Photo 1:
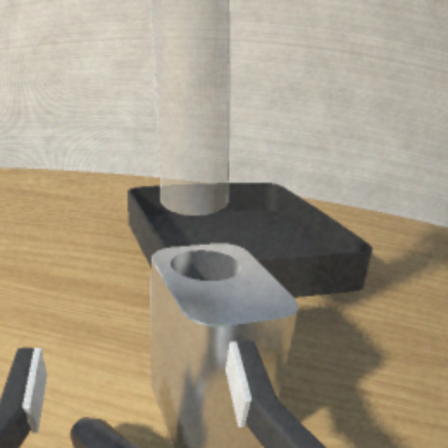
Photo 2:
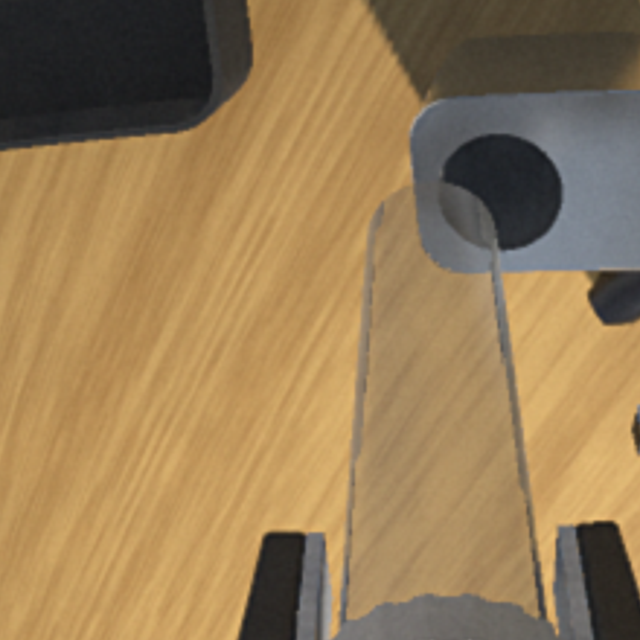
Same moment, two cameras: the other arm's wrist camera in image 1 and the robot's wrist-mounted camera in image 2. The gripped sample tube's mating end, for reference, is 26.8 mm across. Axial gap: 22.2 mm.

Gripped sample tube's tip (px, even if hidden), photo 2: [431, 237]
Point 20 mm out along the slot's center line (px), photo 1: [208, 217]
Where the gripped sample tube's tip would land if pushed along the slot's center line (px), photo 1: [192, 251]
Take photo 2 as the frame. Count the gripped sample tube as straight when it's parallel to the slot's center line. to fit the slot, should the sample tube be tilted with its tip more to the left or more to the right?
right
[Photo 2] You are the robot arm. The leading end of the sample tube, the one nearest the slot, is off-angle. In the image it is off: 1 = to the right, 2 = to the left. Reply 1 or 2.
2
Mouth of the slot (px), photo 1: [205, 264]
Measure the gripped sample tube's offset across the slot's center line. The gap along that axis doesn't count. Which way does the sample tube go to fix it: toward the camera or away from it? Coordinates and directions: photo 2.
Toward the camera, 5.3 mm.
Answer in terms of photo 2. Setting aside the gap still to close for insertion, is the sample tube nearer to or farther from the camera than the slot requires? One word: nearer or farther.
farther
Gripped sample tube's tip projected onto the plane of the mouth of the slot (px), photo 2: [443, 201]
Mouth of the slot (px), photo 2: [499, 193]
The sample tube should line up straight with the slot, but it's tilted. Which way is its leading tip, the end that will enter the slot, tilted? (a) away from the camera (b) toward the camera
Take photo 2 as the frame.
b
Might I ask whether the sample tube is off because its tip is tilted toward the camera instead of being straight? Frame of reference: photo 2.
Yes
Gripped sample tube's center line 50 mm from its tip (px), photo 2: [435, 370]
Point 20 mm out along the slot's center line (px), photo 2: [493, 225]
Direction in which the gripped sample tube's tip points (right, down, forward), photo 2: [-0.02, -0.64, 0.77]
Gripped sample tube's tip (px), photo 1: [194, 201]
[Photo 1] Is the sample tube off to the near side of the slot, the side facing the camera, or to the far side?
far
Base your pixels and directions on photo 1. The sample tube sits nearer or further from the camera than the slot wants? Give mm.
Further, 11.5 mm.
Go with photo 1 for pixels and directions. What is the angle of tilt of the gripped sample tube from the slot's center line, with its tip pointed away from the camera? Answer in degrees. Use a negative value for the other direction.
9
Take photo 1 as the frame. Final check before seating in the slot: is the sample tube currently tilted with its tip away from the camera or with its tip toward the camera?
It is tilted with its tip 9° away from the camera.
